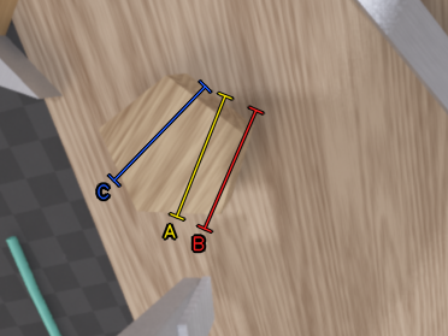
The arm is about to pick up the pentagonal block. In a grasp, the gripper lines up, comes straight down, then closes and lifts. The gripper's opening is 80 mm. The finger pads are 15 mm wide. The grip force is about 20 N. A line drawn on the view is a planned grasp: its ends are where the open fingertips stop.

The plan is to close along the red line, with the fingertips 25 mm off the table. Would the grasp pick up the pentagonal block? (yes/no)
yes
